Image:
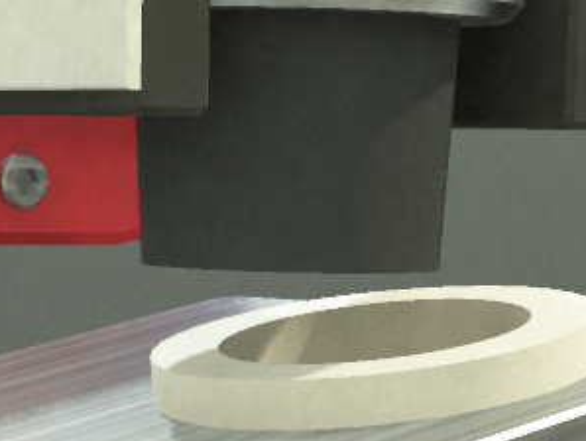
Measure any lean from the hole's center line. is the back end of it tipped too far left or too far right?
right

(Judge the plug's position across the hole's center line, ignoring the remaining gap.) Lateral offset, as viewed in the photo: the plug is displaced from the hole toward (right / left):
Left

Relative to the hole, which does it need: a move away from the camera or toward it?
away

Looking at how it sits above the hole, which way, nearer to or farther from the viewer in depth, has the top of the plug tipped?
Away from the viewer

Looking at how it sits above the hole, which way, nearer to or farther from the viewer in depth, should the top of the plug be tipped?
Toward the viewer

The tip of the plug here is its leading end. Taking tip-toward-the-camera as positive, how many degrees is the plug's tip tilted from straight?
7 degrees
